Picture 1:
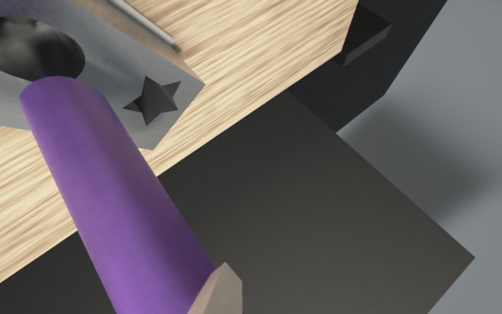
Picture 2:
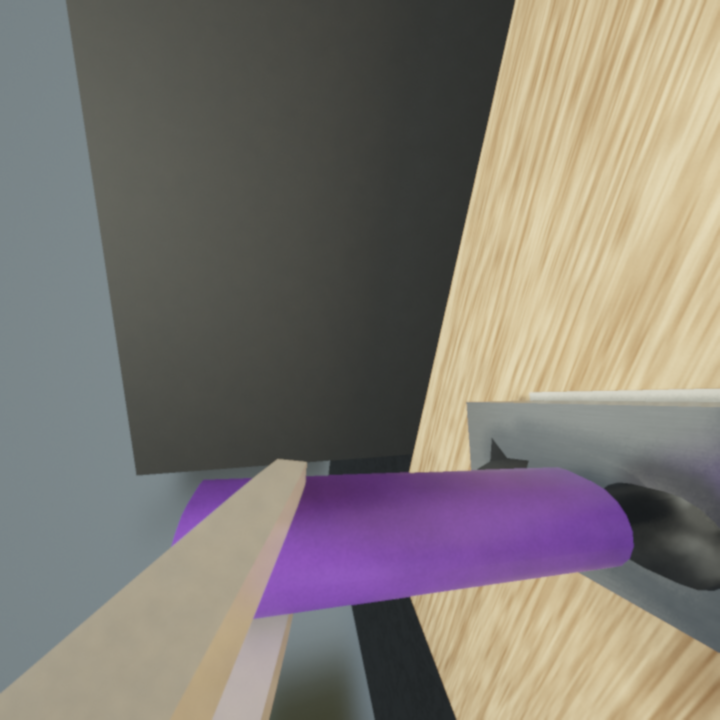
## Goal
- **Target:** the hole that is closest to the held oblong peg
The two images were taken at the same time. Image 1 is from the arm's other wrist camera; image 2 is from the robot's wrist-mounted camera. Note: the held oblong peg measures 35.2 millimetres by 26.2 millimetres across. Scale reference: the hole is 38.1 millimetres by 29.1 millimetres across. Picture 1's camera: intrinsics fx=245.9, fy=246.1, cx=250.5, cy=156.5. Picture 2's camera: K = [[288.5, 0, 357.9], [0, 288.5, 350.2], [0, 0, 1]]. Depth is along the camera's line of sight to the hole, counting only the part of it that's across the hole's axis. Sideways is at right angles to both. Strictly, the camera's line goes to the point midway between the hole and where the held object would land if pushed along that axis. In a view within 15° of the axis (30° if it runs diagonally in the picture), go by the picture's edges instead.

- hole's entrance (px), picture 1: (38,54)
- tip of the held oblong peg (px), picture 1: (68,105)
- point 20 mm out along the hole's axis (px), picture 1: (53,80)
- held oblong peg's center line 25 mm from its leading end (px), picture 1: (90,145)
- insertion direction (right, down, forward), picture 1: [-0.62, -0.70, 0.37]
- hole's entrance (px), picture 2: (653,530)
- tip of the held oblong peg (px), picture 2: (576,512)
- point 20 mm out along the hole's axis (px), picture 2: (614,539)
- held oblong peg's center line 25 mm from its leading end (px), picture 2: (517,516)
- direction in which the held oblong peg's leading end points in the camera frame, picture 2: [0.97, 0.07, 0.23]
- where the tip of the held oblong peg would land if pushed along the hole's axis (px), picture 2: (626,503)
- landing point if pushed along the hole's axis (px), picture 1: (50,72)
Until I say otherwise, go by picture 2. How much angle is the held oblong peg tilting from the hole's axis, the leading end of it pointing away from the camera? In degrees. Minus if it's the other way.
-1.1
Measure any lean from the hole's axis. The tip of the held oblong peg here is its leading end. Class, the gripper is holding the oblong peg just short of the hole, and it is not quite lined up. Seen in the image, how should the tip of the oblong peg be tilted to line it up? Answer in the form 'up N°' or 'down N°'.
up 3.4°
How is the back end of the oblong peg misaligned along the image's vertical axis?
Tilted up
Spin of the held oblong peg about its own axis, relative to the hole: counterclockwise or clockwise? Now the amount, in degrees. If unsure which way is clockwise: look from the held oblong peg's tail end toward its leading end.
11.4° clockwise
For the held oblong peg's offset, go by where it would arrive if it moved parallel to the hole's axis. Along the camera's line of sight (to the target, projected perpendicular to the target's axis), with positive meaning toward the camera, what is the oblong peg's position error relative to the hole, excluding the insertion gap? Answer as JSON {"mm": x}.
{"mm": -3.1}
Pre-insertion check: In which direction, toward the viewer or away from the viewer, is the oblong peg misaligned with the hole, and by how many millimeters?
Away from the viewer, 3.1 mm
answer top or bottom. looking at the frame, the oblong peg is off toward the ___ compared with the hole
top
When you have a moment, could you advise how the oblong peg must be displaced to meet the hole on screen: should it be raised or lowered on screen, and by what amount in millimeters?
Lowered, 9.4 mm
